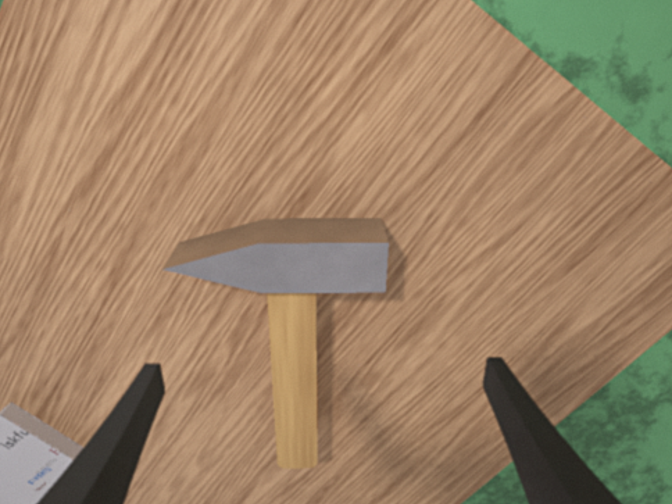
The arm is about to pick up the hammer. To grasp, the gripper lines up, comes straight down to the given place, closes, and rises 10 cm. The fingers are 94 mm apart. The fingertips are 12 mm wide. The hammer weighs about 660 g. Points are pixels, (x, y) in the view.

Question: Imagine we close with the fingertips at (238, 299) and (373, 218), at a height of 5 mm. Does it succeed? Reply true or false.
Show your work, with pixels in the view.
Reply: Way in: a finger hits the hammer at (388, 242).
Answer: false
